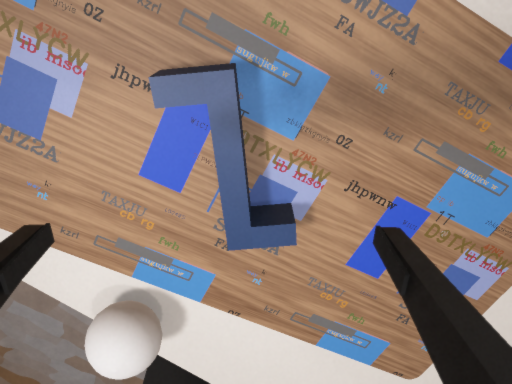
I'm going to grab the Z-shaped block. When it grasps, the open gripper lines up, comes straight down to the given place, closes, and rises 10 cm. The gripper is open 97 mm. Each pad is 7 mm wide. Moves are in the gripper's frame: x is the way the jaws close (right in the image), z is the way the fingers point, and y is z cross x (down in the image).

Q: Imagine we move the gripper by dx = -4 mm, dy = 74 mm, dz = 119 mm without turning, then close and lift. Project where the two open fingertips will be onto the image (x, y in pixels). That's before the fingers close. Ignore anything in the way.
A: (155, 232) and (298, 233)

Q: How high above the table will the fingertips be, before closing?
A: 5 mm

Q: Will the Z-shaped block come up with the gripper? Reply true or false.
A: false

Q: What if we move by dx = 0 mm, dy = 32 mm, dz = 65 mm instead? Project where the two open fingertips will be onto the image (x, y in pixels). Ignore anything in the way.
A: (129, 216) and (324, 217)
